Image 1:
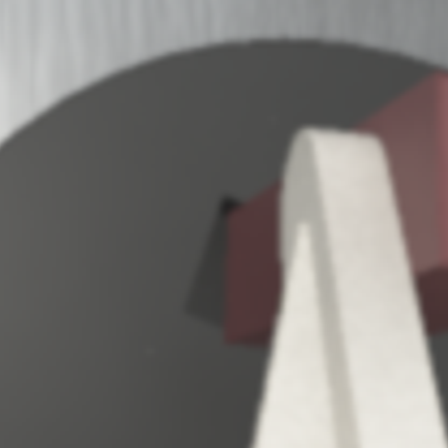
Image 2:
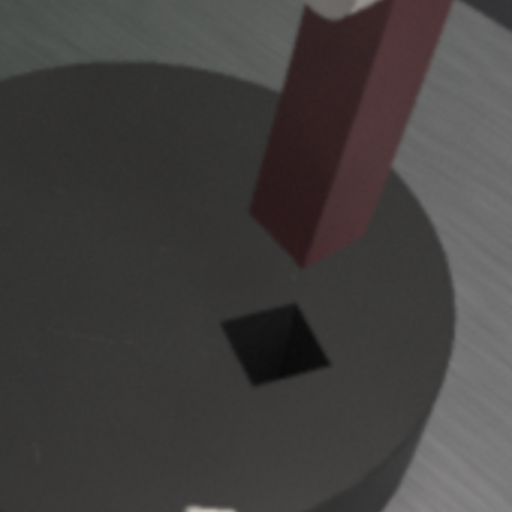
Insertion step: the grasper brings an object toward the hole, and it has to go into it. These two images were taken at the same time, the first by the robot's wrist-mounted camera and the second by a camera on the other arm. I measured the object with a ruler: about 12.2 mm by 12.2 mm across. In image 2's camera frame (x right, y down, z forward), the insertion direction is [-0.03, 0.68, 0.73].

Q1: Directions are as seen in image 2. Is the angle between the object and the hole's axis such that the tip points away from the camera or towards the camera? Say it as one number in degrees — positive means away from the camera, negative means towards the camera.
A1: +4
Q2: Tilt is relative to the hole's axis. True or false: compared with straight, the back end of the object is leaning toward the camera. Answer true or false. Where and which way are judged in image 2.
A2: true
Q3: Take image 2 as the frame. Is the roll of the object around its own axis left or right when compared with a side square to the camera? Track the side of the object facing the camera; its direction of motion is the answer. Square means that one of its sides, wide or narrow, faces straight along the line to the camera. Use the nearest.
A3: Left
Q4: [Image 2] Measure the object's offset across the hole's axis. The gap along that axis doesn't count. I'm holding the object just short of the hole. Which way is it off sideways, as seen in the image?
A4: Right.
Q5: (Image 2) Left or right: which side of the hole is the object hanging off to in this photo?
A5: right
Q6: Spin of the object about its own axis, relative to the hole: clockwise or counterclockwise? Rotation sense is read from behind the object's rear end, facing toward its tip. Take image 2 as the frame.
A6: Counterclockwise
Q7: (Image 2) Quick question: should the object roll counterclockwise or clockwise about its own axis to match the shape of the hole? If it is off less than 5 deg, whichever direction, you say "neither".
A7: Clockwise
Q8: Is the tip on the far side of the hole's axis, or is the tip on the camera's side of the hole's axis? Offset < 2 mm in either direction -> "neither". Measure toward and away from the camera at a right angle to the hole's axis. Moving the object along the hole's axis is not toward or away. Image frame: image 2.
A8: Far side
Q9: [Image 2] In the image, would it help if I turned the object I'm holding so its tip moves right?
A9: Yes
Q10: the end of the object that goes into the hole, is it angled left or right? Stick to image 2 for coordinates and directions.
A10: left
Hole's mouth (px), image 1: (260, 276)
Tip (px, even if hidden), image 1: (286, 285)
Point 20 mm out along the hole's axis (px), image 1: (301, 276)
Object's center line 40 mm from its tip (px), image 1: (405, 232)
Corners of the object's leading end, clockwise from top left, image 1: (231, 220), (344, 232), (343, 351), (228, 339)
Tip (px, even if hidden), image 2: (306, 225)
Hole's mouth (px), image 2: (275, 343)
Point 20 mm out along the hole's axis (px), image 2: (293, 258)
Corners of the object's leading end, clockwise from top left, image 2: (252, 214), (309, 184), (359, 235), (302, 268)
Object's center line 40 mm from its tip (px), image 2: (373, 20)
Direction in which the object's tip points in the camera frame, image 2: [-0.08, 0.62, 0.78]
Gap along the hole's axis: 25 mm
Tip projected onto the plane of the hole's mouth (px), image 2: (282, 332)
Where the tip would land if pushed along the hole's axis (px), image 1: (238, 284)
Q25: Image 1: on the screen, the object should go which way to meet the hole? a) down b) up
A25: b
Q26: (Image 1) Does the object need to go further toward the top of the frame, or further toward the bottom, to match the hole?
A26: Further toward the top
